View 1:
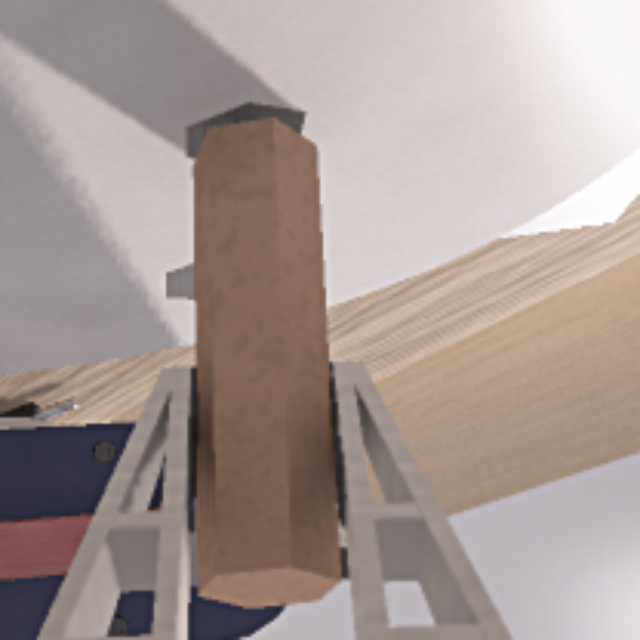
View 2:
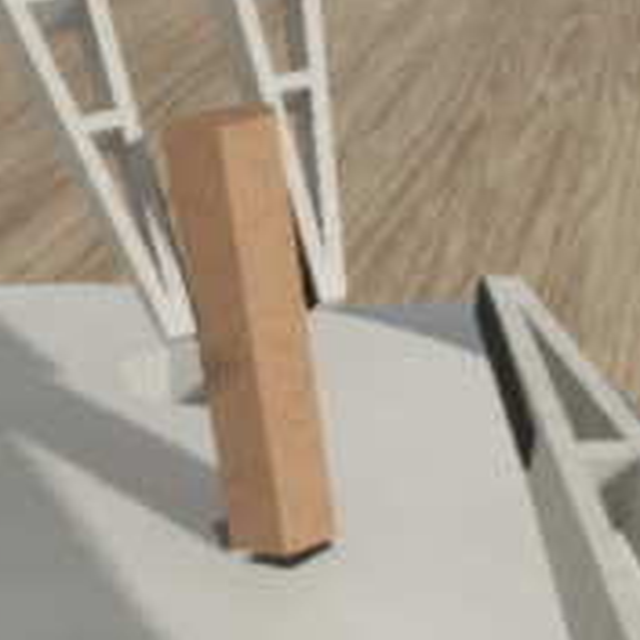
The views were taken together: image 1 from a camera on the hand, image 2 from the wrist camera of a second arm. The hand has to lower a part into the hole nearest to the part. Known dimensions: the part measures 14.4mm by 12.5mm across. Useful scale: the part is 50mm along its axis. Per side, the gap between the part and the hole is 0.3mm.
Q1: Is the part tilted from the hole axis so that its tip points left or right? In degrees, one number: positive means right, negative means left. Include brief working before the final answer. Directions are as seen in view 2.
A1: Tip at [283, 530]
50 mm back along its center line: [218, 118]
If it were straight, that would be at [310, 125]
The difference has a component of 93.2 px left
At about 9.37 px/mm, that's 93.2 / 9.37 = 9.9 mm
Its tail end leans asin(9.9 / 50) = 11° that way, so its tip points right
Answer: 11

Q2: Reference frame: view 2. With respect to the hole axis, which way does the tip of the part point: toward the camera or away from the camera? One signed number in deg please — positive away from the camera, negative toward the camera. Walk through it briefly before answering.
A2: If it were straight, the part would be seen about 58° from end-on
It's seen about 65° from end-on
Its tail end leans 65 - 58 = 7° away from the camera, so its tip points toward the camera
Answer: -7

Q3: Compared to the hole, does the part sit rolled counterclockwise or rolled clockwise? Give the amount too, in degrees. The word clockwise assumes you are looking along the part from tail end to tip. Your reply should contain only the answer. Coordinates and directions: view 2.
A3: Clockwise, 14 degrees

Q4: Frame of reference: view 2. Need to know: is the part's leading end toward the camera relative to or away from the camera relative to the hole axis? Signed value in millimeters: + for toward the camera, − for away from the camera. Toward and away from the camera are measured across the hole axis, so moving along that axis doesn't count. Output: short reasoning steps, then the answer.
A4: View 2: tip at [283, 530], hole at [272, 535]
View 1: tip at [254, 155], hole at [245, 135]
Let g be the gap along the axis, d the offset away from view 2's camera, and s the offset to the right in view 2
s ≈ 1.4 mm
In view 2 it looks 0.8 mm out along the axis: 0.85 g + 0.53 d = 0.8
In view 1 it looks 2.4 mm out along the axis: 0.9 g - 0.38 d + 0.19 s = 2.4
Solving: g = 1.8 mm, d = -1.4 mm
Answer: 1.4
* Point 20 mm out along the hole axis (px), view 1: [276, 305]
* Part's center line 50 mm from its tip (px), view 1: [269, 587]
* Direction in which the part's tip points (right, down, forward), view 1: [-0.04, -0.93, 0.38]
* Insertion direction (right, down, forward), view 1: [-0.18, -0.96, 0.20]
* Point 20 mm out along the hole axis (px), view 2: [281, 388]
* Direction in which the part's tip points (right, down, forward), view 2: [0.16, 0.93, 0.32]
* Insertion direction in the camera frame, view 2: [-0.02, 0.89, 0.45]
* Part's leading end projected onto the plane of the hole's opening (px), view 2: [282, 542]
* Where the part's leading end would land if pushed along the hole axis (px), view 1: [251, 141]

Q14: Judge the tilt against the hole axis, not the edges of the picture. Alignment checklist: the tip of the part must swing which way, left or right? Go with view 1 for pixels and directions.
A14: left

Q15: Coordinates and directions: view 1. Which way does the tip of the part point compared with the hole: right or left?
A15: Right
